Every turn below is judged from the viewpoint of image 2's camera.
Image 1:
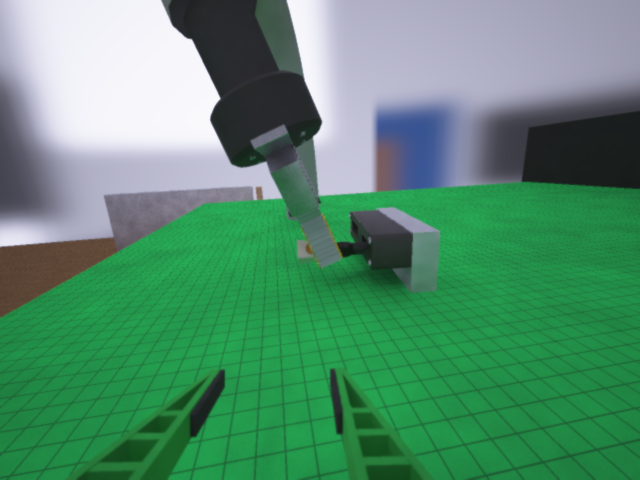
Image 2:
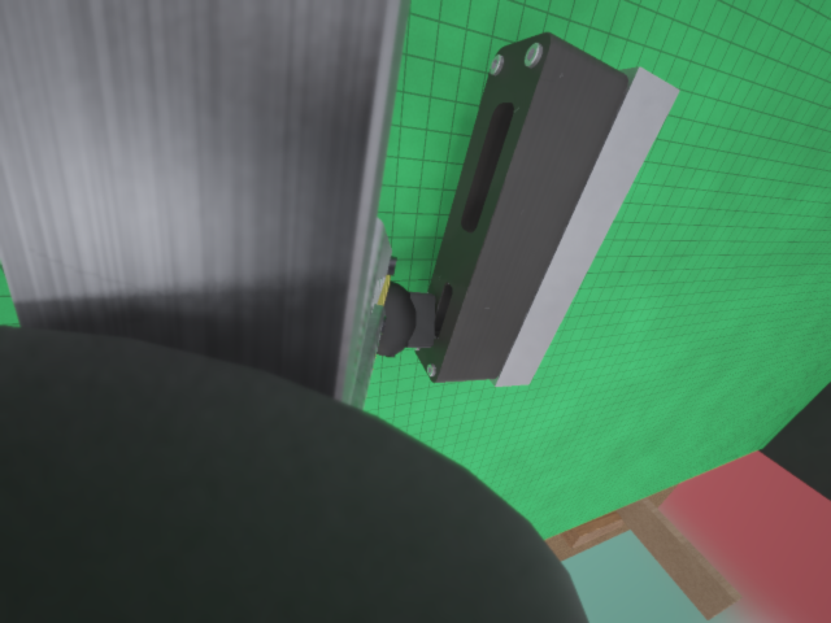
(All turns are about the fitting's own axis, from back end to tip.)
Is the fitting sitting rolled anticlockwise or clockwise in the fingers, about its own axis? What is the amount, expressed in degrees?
25° anticlockwise

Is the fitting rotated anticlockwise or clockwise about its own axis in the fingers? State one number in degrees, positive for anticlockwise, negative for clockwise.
25

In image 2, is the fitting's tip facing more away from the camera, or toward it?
Away
